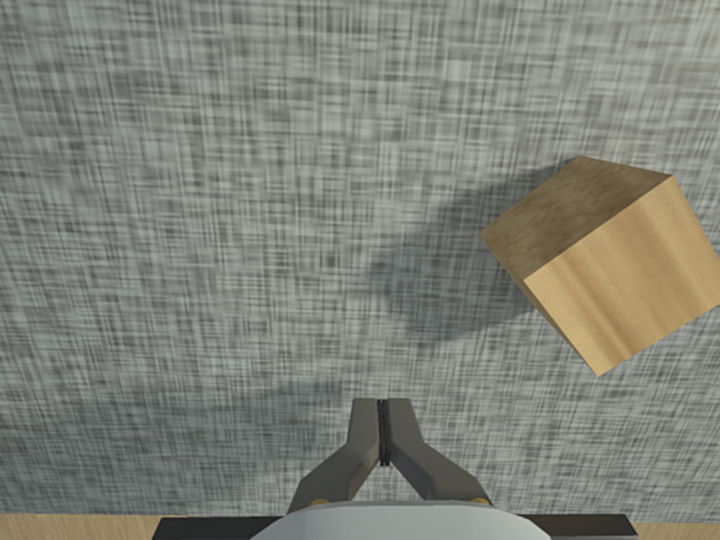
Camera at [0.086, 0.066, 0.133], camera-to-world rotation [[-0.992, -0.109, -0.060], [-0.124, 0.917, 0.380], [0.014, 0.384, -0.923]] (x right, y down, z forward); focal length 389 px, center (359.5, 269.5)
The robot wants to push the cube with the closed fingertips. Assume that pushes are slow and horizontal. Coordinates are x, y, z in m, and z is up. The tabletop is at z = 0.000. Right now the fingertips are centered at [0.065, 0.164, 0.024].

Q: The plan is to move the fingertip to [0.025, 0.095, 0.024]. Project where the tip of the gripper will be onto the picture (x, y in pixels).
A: [545, 241]

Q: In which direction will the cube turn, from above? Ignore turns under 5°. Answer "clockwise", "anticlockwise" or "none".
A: clockwise

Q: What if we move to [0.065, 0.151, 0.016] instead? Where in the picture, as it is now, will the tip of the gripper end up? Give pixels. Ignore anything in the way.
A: [384, 367]

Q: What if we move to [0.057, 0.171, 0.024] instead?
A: [399, 426]

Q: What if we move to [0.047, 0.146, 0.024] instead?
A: [440, 371]

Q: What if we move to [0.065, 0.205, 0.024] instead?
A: [366, 488]
